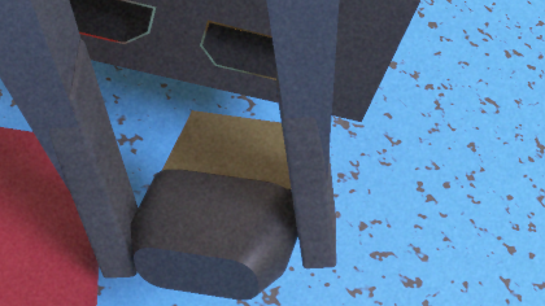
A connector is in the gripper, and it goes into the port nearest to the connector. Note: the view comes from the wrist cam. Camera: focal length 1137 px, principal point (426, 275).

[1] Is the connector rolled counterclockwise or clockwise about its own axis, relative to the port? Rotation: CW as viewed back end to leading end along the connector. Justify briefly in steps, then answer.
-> Across its leading end, its midline runs from (196, 128) to (317, 145)
Matched to the port, that would run from (197, 111) to (314, 162)
So it's rolled about 22° counterclockwise
=> Counterclockwise
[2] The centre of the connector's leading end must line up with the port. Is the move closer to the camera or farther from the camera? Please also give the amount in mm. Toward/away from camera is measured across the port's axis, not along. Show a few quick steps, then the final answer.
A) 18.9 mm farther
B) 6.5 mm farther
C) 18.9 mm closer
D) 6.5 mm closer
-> Leading end at (256, 137), port at (265, 56)
Gap along the axis ≈ 14.0 mm
Pushed straight in, it lands at (258, 82)
Its miss has a component of 26.0 px farther from the camera
Scale that way ≈ 4.01 px/mm
Offset = 26.0 / 4.01 = 6.5 mm
=> D
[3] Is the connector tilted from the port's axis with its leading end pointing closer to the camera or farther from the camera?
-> Farther
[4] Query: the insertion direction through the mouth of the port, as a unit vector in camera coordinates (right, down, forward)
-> [-0.06, -0.81, 0.59]
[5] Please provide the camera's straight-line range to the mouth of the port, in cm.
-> 21.2 cm
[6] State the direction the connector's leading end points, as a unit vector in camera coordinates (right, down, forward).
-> [0.19, -0.74, 0.65]
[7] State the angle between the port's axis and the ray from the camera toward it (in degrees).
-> 43°
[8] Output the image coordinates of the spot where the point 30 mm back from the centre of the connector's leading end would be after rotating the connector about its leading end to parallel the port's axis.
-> (250, 272)
